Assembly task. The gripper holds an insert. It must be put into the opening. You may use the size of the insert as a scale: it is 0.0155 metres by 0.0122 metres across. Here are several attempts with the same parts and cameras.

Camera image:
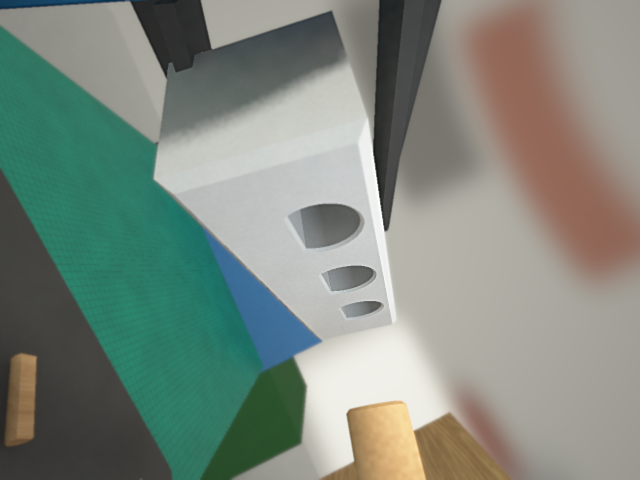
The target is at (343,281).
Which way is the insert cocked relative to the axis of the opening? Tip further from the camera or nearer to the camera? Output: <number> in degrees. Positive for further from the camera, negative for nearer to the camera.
0
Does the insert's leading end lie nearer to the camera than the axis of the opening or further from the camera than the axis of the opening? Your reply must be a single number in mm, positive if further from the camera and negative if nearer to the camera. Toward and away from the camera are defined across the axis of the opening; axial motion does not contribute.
0
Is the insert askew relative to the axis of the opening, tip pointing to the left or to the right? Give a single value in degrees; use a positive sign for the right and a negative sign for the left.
0
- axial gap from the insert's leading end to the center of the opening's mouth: 30 mm

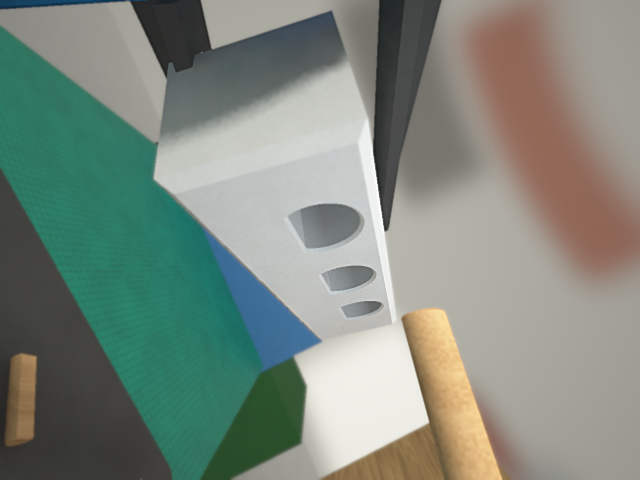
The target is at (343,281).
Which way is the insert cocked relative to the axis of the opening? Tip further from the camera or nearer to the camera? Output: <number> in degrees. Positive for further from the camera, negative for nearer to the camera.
0
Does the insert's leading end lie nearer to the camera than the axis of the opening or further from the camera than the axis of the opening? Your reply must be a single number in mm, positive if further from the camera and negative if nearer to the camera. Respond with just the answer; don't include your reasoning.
26
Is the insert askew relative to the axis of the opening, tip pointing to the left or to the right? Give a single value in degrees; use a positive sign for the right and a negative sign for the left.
1
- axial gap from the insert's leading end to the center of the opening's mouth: 6 mm

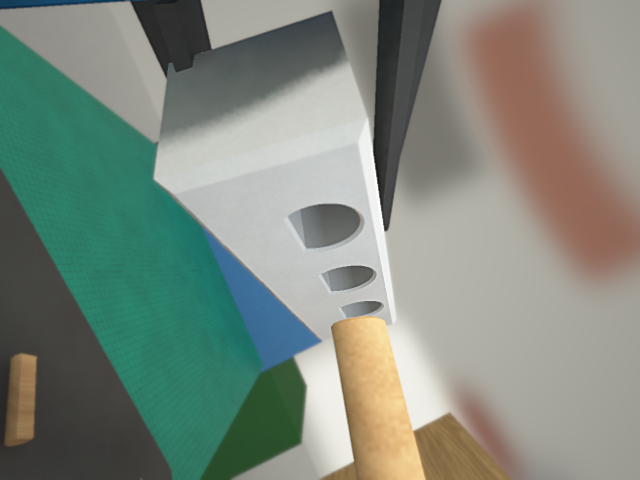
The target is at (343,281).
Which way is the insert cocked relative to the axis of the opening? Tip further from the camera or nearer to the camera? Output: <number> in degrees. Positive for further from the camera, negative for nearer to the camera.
0
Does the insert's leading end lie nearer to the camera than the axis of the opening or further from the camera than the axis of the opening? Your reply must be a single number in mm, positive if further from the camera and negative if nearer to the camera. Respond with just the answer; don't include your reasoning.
0
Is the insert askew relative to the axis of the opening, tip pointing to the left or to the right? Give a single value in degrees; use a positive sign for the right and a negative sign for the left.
0
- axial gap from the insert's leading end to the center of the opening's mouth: 12 mm

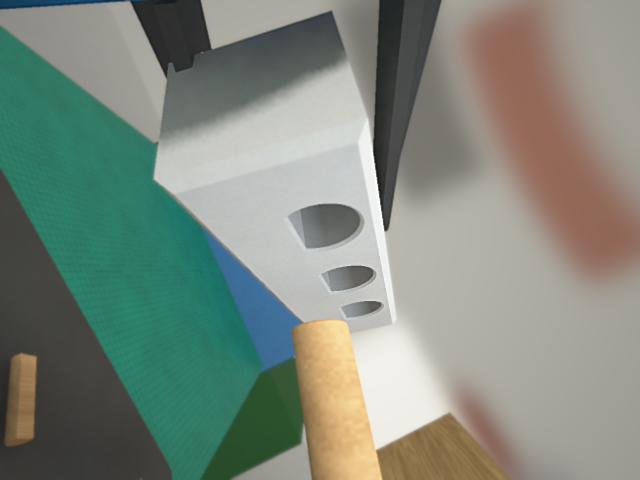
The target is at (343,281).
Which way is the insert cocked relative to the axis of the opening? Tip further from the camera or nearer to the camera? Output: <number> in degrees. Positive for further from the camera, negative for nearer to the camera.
-1
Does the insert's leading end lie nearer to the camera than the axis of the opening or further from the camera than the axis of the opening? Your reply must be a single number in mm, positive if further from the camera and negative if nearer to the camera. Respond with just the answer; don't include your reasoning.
1
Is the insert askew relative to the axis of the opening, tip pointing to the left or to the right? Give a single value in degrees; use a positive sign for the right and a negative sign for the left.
-2
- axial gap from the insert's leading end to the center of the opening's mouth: 10 mm

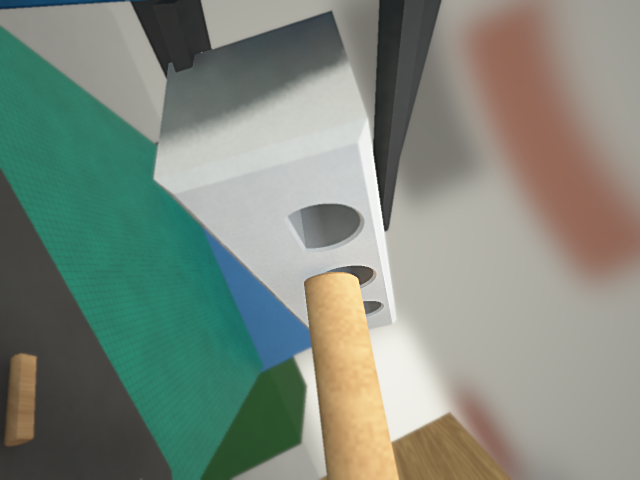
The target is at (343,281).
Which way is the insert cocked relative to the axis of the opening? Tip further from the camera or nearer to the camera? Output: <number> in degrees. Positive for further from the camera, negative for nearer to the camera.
-2
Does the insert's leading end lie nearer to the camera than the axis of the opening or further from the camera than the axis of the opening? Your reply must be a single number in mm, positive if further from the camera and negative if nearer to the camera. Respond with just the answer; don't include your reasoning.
-2
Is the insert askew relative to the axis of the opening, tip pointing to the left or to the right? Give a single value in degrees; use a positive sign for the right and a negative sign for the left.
1
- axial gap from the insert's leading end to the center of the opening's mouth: 1 mm

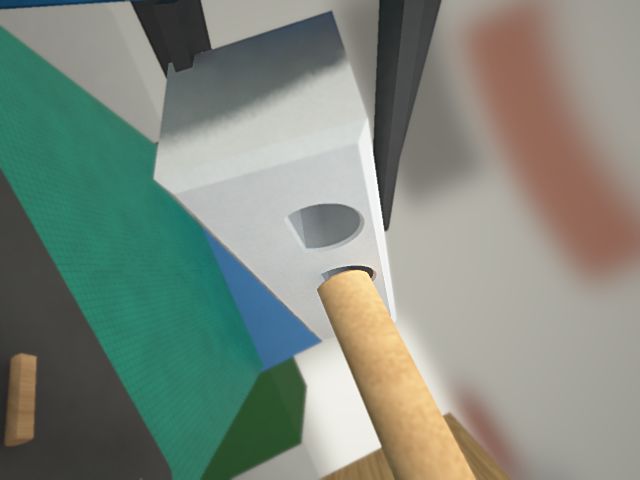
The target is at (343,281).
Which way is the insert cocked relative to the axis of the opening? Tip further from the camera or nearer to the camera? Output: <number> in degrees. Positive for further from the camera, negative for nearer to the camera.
3
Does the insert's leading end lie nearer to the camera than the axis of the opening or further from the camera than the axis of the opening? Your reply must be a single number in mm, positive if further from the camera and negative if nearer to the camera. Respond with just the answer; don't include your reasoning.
-1
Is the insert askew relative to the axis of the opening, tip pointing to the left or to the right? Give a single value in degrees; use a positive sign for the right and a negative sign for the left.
-12
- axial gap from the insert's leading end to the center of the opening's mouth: 2 mm
